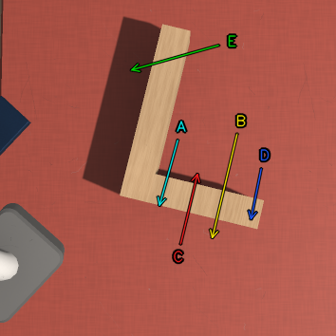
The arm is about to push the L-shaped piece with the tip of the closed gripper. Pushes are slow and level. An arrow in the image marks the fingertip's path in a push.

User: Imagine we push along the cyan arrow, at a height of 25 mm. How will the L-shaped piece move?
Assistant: It slides along with almost no turn.
